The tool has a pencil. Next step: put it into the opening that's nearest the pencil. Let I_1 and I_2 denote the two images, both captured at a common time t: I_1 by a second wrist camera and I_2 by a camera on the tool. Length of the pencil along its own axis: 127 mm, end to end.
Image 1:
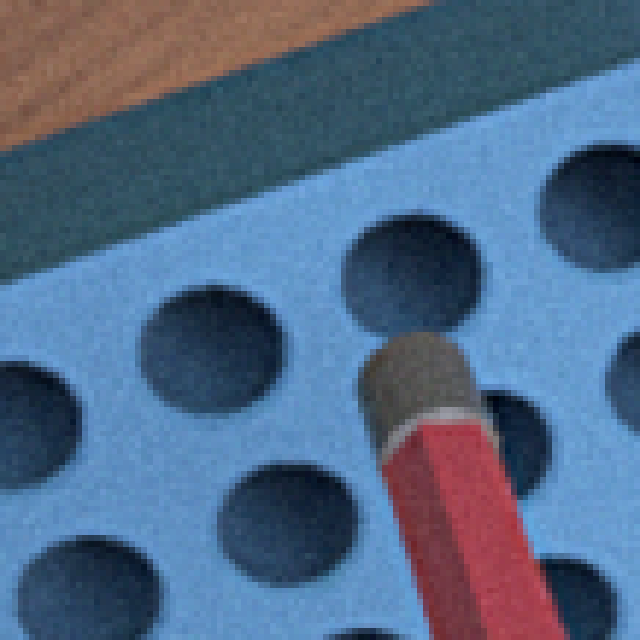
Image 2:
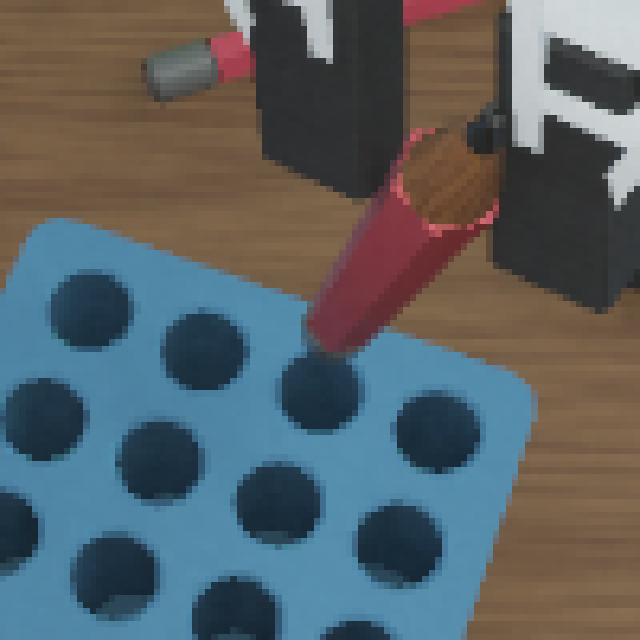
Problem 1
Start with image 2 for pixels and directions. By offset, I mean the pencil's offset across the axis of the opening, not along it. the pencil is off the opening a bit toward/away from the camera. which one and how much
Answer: away, 1.0 mm
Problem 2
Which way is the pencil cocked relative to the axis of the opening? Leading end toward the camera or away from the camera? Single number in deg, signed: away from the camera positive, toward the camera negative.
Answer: 14
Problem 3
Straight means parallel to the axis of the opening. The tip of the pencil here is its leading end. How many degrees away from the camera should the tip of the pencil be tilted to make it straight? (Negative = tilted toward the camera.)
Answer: -14°
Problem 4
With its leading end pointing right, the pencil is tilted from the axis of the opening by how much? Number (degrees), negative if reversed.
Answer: -4
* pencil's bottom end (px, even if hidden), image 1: (411, 374)
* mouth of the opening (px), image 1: (412, 282)
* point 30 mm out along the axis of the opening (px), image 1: (410, 428)
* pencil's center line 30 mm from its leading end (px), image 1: (489, 610)
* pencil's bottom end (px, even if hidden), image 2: (332, 330)
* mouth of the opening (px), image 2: (319, 389)
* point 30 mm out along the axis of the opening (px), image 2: (330, 315)
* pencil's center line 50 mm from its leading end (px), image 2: (372, 279)
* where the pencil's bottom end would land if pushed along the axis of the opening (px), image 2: (324, 384)
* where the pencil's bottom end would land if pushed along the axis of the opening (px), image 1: (412, 271)
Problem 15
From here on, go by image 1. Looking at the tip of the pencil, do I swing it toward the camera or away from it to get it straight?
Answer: Away
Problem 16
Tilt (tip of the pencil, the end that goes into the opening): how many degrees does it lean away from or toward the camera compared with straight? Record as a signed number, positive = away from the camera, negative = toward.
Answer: -10°
